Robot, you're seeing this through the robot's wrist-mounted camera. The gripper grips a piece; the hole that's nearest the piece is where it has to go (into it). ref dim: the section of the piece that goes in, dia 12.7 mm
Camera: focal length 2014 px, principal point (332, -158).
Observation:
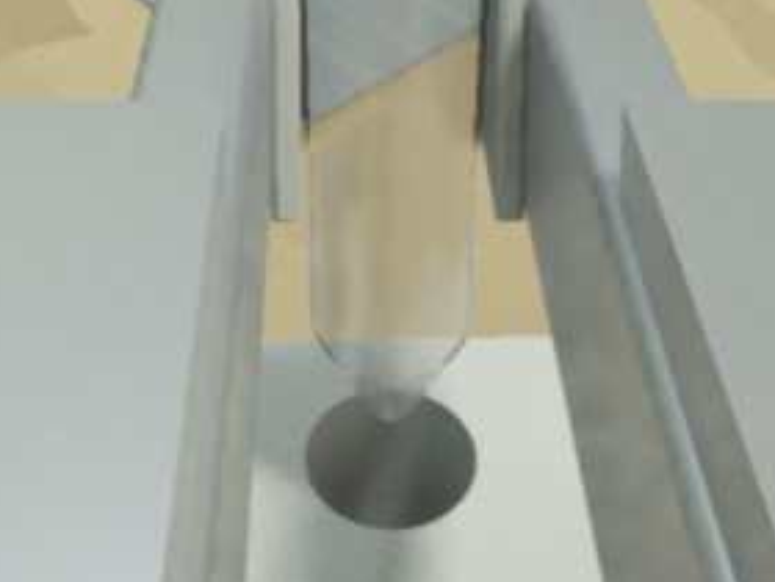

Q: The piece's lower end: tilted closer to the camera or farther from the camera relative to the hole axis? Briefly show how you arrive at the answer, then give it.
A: If it were straight, the piece would be seen about 40° from end-on
It's seen about 37° from end-on
Its top leans 40 - 37 = 3° closer to the camera, so its lower end points farther from the camera
=> Farther
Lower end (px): (391, 404)
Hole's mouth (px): (390, 457)
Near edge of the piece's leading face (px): (390, 420)
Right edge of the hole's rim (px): (477, 460)
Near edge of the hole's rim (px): (389, 530)
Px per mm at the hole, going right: 12.1
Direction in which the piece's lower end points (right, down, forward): [0.01, 0.79, 0.61]
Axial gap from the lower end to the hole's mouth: 6.7 mm
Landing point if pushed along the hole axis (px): (389, 458)
